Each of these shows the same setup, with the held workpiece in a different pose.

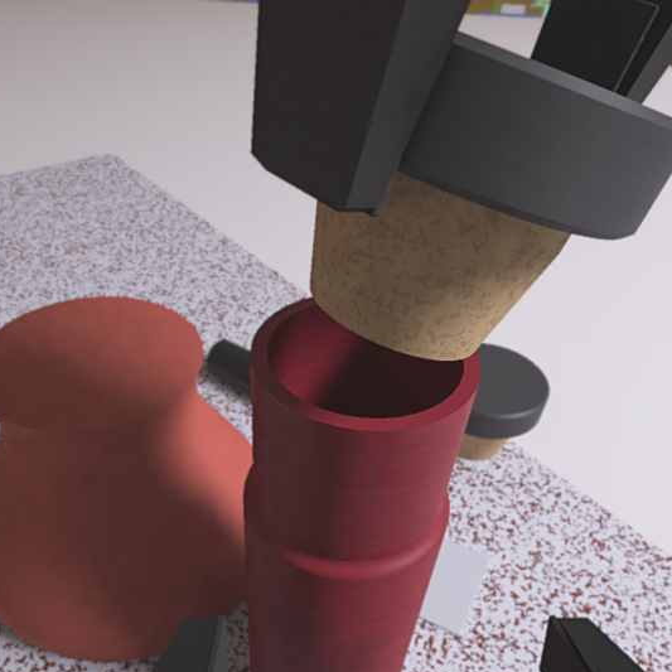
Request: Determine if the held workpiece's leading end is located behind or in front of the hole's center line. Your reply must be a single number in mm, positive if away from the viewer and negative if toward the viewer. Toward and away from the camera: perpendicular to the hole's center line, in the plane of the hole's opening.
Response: -10.0

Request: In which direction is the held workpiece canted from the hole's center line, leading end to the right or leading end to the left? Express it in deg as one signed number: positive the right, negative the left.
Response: -14

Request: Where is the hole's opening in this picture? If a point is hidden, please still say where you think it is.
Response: [365, 352]

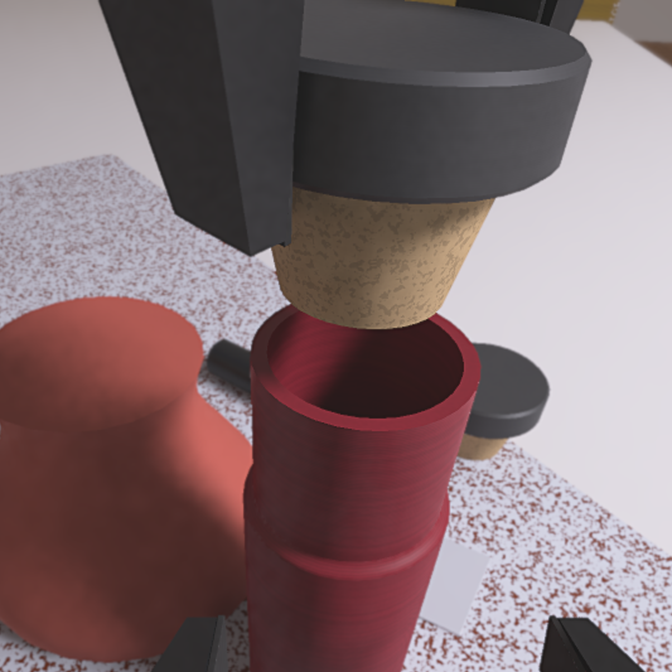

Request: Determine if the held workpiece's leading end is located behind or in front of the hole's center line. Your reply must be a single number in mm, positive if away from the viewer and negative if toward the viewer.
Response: -2.4

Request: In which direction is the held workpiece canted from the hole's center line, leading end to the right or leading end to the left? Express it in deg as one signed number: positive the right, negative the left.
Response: 0

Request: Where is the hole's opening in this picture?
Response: [365, 352]

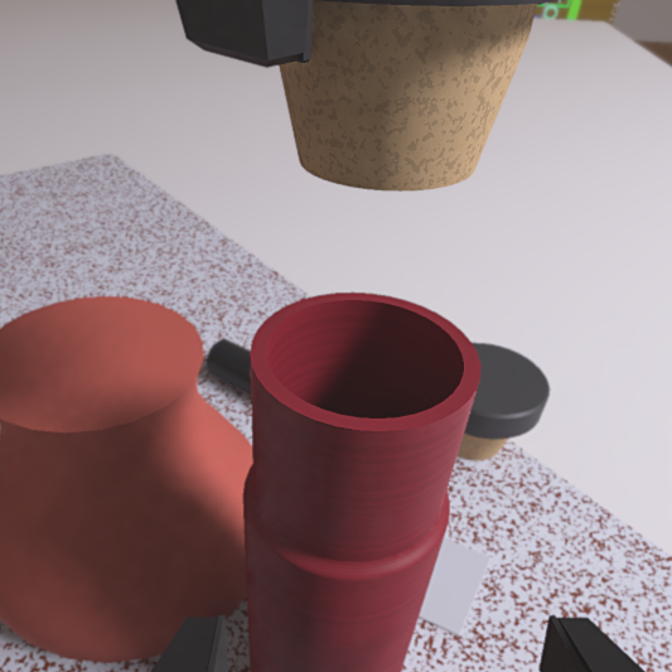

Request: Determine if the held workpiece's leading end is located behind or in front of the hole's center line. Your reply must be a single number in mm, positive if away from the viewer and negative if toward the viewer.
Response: 6.9

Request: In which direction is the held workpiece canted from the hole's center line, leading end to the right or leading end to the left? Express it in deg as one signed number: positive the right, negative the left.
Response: 2

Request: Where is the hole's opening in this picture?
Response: [365, 352]

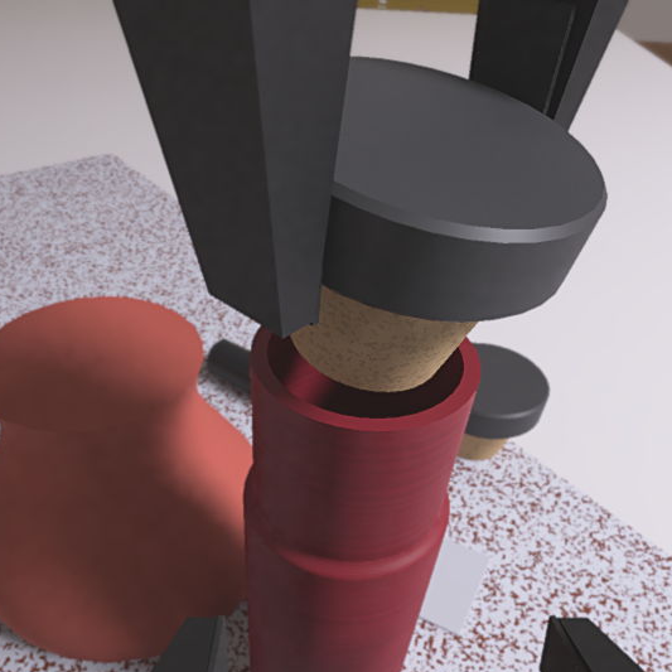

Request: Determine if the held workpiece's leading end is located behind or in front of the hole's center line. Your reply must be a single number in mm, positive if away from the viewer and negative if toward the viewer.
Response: -2.2

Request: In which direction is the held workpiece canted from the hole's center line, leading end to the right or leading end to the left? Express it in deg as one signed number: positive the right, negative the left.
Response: -9

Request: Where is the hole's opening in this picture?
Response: [365, 352]

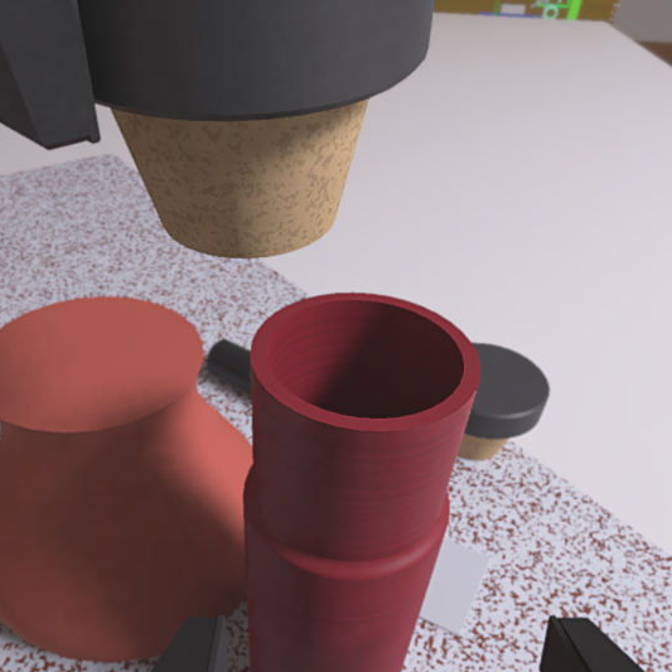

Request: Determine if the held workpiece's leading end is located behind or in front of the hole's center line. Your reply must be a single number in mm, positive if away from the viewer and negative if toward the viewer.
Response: 1.2

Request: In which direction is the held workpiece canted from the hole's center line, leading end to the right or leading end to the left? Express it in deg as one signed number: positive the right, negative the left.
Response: 3

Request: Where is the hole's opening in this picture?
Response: [365, 352]

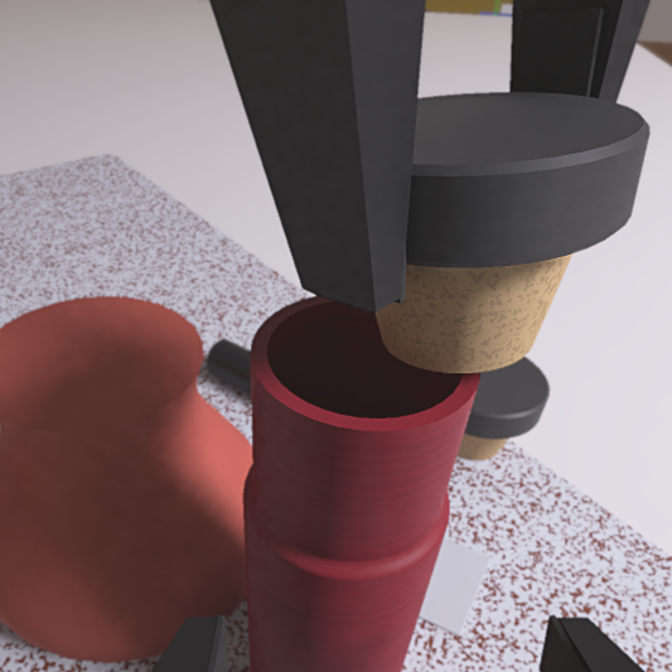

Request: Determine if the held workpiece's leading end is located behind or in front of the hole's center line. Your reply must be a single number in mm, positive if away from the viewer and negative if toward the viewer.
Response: 6.5

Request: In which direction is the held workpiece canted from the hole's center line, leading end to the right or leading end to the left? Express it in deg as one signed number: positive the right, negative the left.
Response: 9

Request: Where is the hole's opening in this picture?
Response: [365, 352]

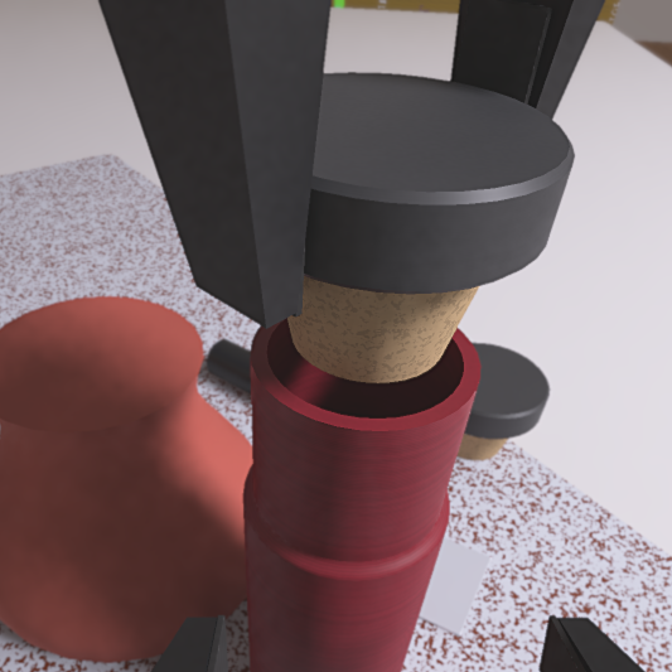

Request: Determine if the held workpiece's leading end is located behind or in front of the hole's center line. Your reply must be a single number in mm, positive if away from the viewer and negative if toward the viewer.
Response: 0.0

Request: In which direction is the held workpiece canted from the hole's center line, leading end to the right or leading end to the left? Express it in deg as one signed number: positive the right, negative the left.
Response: 0

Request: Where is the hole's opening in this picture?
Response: [365, 352]

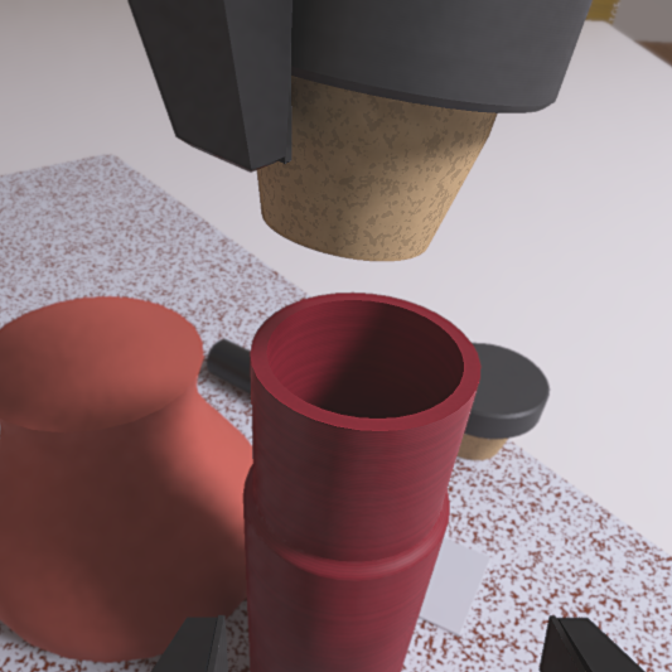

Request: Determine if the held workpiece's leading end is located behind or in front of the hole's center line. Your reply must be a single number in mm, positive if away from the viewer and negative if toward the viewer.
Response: 2.1

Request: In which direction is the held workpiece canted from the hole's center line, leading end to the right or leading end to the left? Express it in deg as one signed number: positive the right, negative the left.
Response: -6

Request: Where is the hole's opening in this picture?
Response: [365, 352]
